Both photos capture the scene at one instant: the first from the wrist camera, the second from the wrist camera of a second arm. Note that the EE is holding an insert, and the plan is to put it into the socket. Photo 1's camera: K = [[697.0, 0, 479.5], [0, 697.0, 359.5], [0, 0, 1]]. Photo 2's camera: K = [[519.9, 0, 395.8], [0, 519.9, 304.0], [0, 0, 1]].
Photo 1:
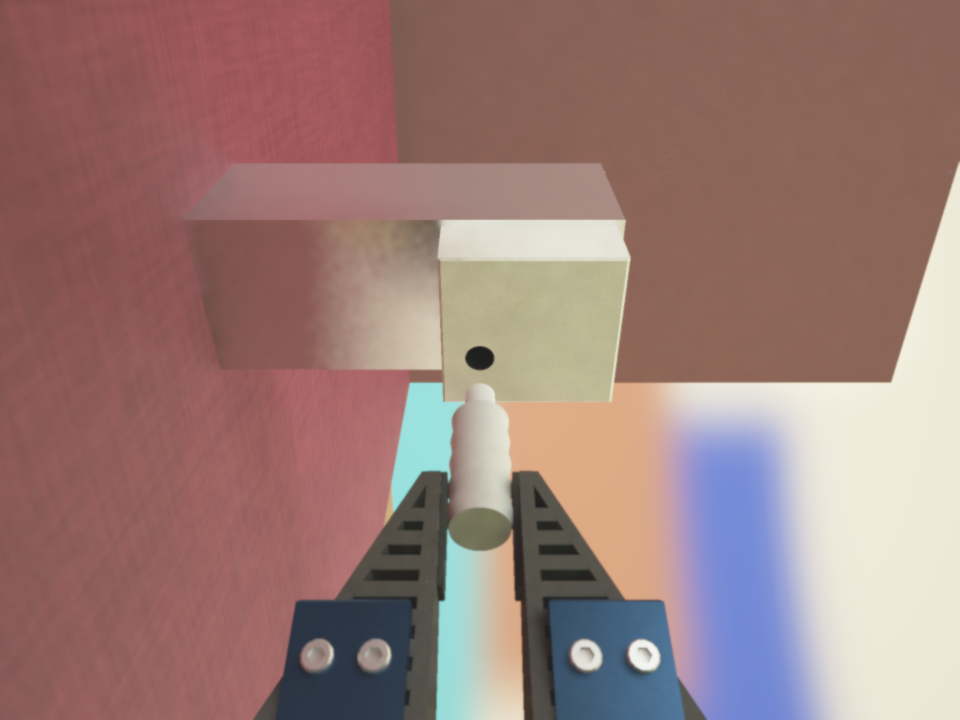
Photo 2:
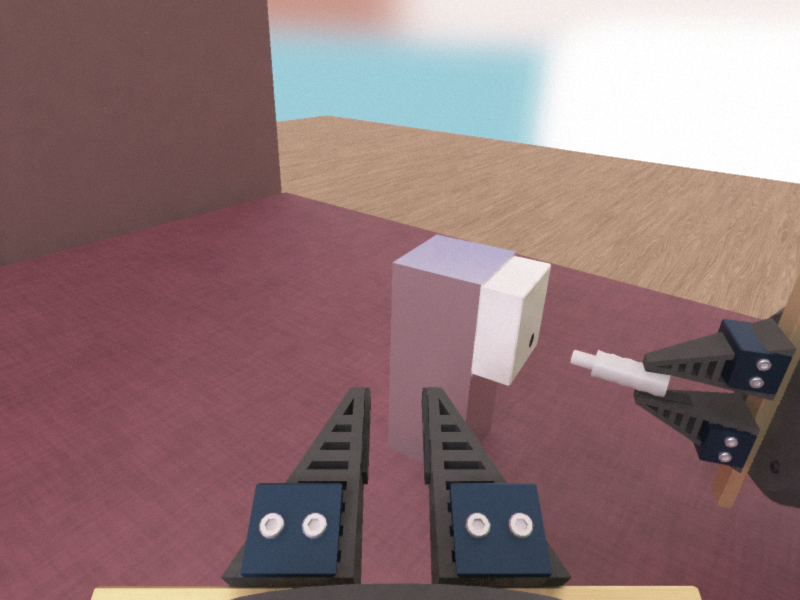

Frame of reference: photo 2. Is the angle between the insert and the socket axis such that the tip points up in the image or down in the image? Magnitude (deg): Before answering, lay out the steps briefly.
Tip at [572, 356]
30 mm back along its center line: [643, 377]
If it were straight, that would be at [643, 377]
The difference has a component of 0.0 px up in the image
At about 2.32 px/mm, that's 0.0 / 2.32 = 0.0 mm
Its tail end leans asin(0.0 / 30) = 0° that way
Answer: 0 degrees

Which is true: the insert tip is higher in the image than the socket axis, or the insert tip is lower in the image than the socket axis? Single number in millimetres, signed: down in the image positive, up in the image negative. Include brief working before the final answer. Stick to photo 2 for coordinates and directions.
Tip at [572, 356], socket at [531, 340]
Gap along the axis ≈ 20.3 mm
Pushed straight in, it lands at [529, 343]
Its miss has a component of 4.1 px down in the image
Scale that way ≈ 2.1 px/mm
Offset = 4.1 / 2.1 = 2.0 mm
Answer: +2.0

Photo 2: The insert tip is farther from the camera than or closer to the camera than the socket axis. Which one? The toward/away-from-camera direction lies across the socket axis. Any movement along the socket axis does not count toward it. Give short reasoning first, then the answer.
Photo 2: tip at [572, 356], socket at [531, 340]
Photo 1: tip at [480, 394], socket at [479, 358]
Let g be the gap along the axis, d the offset away from photo 2's camera, and s the offset downward in photo 2
s ≈ 1.9 mm
In photo 2 it looks 19.3 mm out along the axis: 0.98 g + 0.19 d = 19.3
In photo 1 it looks 8.1 mm out along the axis: 0.56 g + 0.71 d - 0.42 s = 8.1
Solving: g = 20.4 mm, d = -3.5 mm
Answer: Closer

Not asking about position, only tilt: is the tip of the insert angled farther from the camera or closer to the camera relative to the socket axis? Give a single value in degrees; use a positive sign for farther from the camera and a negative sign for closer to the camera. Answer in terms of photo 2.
0

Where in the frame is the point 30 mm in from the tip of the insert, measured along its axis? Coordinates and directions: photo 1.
[480, 490]

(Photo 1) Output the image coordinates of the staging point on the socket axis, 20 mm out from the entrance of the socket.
[479, 407]

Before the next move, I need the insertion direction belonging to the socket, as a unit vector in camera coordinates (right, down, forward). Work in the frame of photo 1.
[0.00, -0.56, 0.83]

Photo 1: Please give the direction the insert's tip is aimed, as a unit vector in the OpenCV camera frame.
[0.00, -0.56, 0.83]

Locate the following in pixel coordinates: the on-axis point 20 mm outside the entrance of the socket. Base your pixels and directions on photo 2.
[574, 352]

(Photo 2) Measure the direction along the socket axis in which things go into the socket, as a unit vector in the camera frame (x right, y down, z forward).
[-0.86, -0.25, 0.44]

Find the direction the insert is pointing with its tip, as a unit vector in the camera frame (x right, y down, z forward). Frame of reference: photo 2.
[-0.86, -0.25, 0.44]

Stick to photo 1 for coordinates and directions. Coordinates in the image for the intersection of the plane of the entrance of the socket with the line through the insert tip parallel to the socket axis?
[480, 345]
